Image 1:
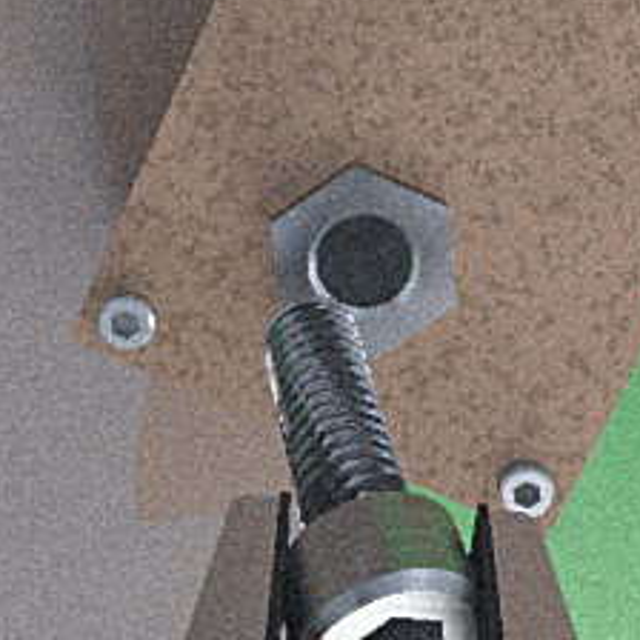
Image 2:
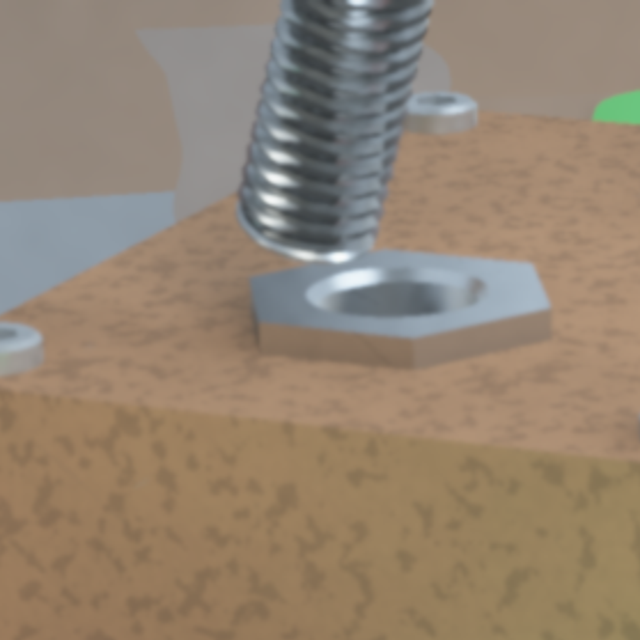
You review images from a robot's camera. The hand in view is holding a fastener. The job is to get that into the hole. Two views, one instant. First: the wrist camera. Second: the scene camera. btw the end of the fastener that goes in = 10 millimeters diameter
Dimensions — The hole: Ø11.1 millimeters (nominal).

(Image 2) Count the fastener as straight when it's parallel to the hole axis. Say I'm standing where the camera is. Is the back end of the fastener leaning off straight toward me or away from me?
Toward

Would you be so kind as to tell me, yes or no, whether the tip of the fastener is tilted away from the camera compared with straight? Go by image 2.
Yes

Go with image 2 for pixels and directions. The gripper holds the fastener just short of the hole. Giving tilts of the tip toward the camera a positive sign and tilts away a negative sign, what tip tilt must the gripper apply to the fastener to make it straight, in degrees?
+16°

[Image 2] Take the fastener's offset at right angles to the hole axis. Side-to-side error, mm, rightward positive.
-6.2 mm

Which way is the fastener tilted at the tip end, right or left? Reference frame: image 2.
Left

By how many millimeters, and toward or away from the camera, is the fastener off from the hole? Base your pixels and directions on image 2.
4.4 mm toward the camera.
